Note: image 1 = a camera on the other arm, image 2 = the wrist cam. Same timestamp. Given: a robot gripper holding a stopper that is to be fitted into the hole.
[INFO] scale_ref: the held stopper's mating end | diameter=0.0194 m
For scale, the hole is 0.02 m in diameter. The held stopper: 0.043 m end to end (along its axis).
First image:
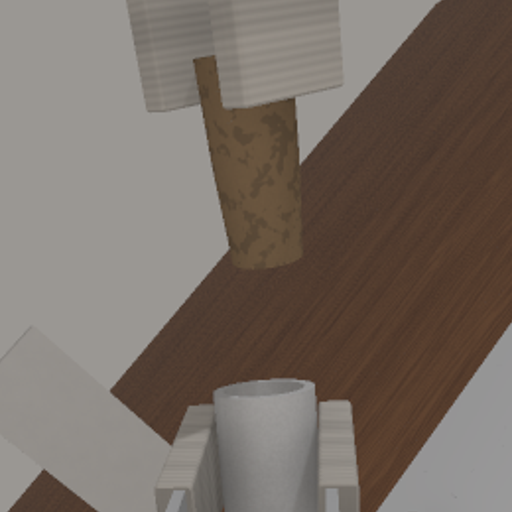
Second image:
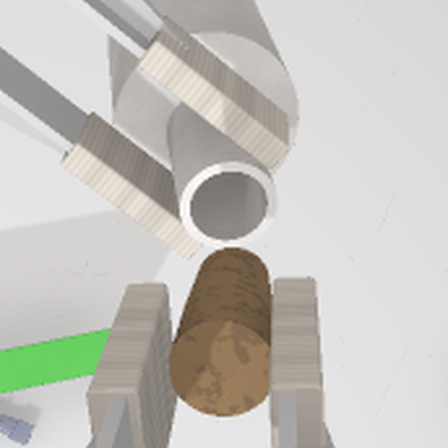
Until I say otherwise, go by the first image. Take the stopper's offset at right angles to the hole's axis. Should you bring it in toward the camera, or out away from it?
Out away from it
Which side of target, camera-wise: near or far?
Near.
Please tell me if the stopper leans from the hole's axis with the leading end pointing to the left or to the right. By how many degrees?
Right, 3.0°
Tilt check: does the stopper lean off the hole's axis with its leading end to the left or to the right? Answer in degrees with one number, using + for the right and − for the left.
3.0
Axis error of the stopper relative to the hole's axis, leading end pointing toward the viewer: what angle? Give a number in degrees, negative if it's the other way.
-14.9
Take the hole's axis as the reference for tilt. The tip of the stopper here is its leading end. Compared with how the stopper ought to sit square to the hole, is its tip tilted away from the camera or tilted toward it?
Away from the camera
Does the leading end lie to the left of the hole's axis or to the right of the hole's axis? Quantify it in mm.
Right, 3.2 mm
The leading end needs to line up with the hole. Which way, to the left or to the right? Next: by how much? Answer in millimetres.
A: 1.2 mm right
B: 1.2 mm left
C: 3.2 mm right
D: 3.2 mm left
D
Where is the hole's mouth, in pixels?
(263, 388)
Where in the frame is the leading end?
(267, 258)
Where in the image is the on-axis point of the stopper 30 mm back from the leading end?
(250, 121)
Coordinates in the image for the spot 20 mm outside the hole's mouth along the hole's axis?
(257, 306)
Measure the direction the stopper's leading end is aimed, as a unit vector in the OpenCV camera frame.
[0.14, 0.87, 0.47]
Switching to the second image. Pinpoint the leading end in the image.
(233, 281)
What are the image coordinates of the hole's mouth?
(228, 206)
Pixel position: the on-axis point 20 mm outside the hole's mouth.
(239, 247)
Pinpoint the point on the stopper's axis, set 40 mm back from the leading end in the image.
(222, 361)
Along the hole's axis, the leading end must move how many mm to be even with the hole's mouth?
31.0 mm
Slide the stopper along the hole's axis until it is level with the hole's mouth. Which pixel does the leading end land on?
(217, 213)
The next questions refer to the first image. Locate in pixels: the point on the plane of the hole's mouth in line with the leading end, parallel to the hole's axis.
(277, 388)
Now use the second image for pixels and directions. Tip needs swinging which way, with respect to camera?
Toward the camera.
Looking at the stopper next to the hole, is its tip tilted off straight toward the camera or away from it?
Its tip is tilted off away from the camera.
